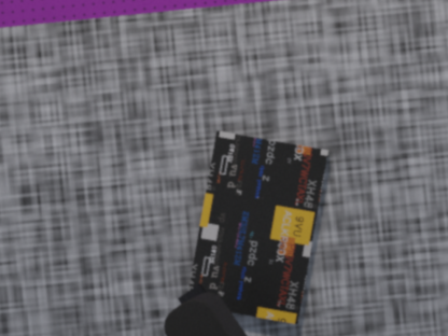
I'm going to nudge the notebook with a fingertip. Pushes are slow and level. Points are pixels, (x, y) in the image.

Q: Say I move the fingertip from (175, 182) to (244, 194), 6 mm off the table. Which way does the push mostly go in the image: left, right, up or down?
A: right

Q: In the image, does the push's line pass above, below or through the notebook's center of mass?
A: Above it

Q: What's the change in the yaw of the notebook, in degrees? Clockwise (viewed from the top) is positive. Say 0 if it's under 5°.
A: 17
